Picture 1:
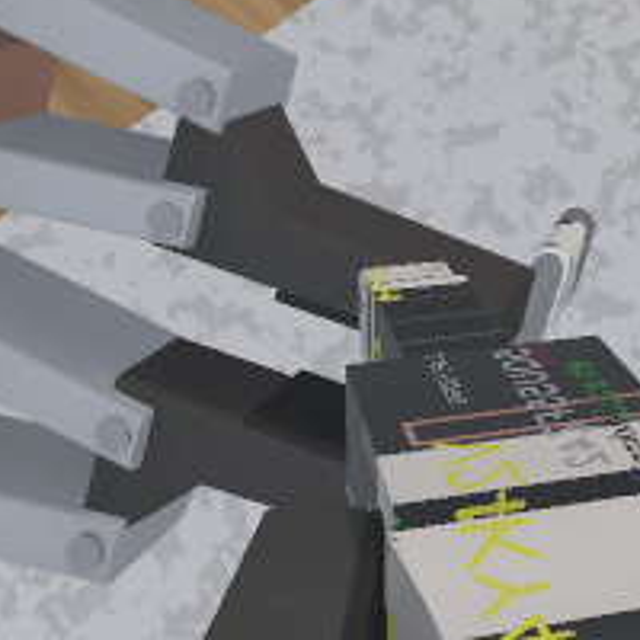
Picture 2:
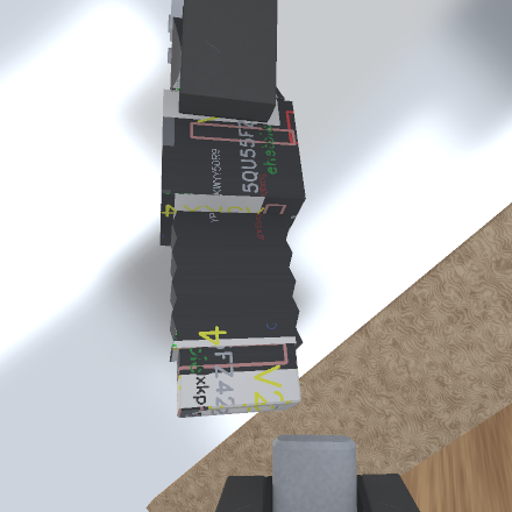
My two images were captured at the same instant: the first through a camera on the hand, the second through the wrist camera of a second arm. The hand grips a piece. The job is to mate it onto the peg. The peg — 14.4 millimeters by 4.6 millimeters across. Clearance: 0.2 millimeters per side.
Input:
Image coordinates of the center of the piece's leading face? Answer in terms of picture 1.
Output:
x=404, y=355
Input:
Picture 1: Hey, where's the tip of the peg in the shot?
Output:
x=436, y=456
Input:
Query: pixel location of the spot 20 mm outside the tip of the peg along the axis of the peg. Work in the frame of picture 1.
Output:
x=379, y=544
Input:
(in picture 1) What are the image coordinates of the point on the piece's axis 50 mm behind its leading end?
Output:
x=528, y=617
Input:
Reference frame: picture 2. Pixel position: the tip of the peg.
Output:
x=313, y=438
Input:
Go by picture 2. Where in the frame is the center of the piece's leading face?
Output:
x=238, y=410
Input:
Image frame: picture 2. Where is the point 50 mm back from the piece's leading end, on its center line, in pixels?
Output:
x=225, y=157
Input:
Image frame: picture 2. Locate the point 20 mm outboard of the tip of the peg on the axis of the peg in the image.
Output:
x=311, y=321
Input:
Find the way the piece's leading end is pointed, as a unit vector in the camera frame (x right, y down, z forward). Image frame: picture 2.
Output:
[0.10, 0.89, -0.45]
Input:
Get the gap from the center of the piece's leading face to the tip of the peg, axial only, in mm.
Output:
6.7 mm
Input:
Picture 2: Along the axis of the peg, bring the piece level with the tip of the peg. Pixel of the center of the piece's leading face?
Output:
x=238, y=451
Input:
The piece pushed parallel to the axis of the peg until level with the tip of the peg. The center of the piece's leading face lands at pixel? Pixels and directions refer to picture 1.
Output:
x=422, y=334
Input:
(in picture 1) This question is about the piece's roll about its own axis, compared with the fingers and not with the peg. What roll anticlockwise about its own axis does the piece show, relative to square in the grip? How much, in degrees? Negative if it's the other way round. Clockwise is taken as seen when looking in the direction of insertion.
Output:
+0.5
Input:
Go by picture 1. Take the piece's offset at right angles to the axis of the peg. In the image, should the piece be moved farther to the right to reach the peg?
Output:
Yes
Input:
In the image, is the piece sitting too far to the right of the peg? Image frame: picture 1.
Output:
No
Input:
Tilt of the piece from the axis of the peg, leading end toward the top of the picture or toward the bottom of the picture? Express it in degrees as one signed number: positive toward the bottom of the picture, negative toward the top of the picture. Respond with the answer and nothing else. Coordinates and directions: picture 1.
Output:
-1.3
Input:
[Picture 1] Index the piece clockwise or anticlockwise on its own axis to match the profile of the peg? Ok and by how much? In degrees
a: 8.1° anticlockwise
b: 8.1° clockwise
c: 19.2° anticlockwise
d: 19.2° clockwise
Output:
d
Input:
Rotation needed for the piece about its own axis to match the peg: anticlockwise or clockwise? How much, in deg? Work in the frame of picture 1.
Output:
Clockwise, 19.2°
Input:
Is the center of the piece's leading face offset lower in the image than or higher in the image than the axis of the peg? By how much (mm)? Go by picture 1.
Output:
Higher, 13.2 mm
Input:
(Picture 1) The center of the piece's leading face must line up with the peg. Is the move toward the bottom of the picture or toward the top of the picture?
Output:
Down
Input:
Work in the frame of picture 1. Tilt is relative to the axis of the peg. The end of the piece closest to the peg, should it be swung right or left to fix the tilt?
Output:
It should be swung right.
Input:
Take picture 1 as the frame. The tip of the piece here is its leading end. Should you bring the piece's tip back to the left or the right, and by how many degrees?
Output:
The right, 26.6°
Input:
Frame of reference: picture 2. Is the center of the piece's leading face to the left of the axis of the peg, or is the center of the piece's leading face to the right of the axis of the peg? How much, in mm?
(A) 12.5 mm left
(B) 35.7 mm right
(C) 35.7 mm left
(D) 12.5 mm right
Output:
A
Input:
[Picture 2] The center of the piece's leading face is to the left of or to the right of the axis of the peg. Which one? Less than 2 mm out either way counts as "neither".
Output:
Left
